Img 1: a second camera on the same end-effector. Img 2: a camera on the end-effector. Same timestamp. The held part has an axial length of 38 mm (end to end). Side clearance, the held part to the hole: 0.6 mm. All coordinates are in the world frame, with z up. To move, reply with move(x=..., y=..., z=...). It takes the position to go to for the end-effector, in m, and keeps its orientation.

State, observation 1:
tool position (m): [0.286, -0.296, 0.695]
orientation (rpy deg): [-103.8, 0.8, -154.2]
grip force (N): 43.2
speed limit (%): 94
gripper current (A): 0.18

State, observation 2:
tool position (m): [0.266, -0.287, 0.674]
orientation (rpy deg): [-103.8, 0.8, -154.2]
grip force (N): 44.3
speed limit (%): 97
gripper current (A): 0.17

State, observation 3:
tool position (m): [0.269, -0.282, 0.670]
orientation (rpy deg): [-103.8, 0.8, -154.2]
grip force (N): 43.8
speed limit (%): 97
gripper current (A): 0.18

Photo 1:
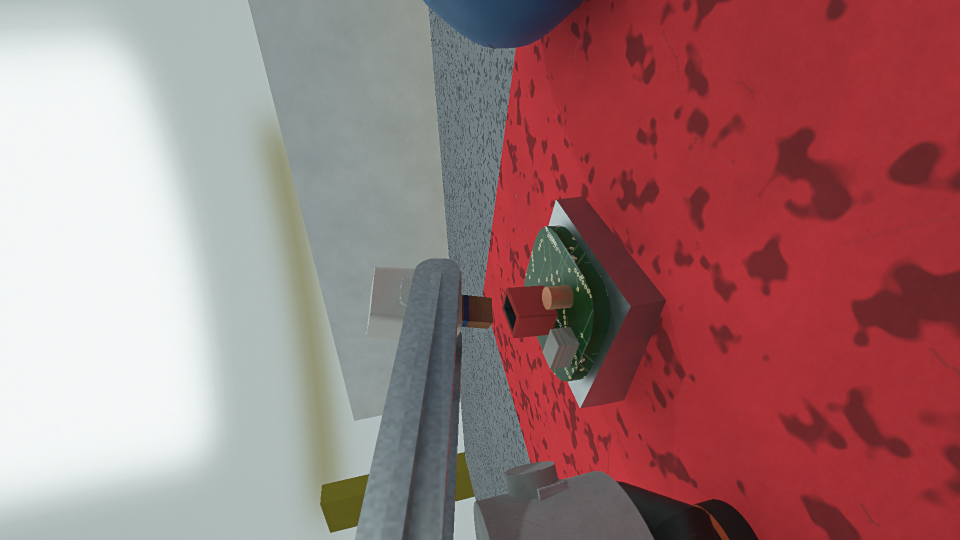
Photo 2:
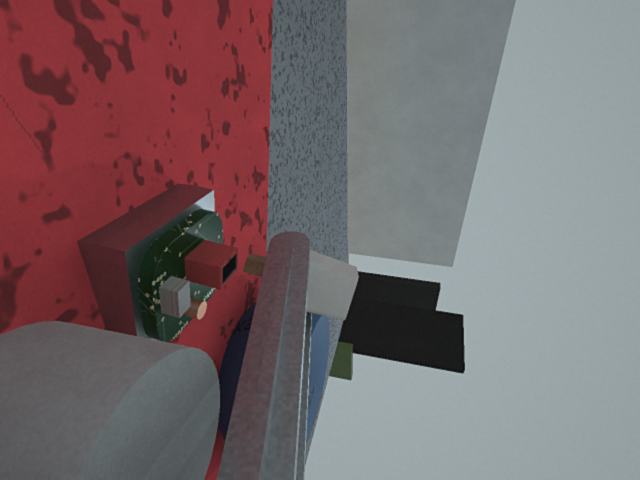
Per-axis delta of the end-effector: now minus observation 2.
[0.003, 0.005, -0.004]
